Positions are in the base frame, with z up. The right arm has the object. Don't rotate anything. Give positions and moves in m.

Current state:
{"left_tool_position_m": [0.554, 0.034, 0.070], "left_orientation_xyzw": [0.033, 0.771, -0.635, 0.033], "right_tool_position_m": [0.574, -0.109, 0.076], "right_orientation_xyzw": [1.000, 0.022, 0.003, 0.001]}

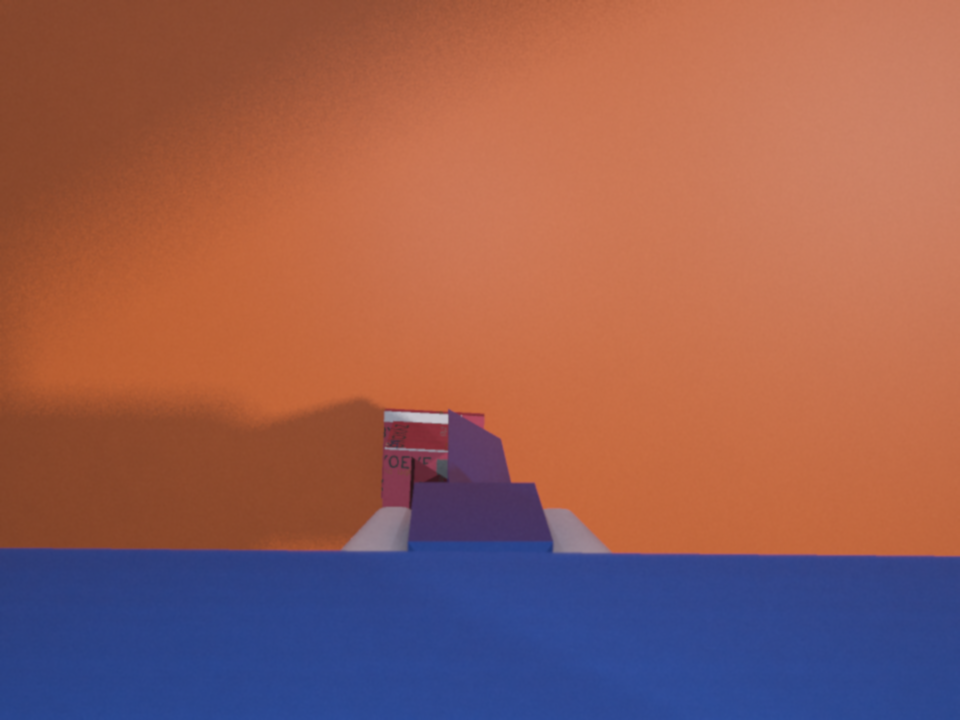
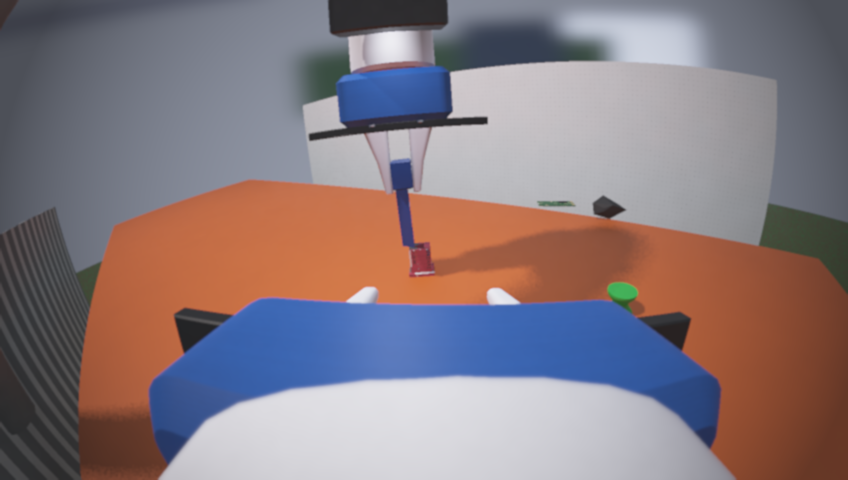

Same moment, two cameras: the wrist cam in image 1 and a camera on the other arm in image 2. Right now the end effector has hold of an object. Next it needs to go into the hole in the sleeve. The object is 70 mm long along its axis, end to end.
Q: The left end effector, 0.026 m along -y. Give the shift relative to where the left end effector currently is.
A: [0.000, -0.026, 0.000]
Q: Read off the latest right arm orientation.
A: [1.000, 0.022, 0.003, 0.001]
